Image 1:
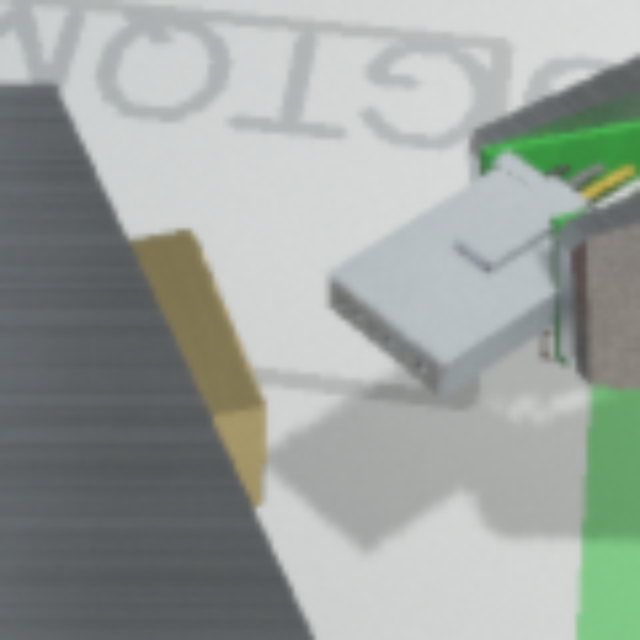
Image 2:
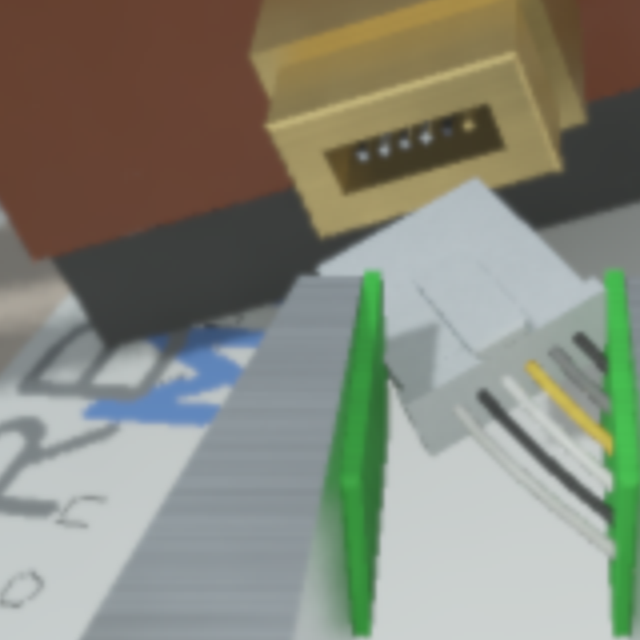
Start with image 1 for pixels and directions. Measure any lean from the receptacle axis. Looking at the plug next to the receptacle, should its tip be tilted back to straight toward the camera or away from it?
Its tip should be tilted back away from the camera.

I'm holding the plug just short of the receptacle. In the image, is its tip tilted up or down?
Down

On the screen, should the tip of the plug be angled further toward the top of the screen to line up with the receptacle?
Yes

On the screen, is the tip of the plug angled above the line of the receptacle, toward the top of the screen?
No
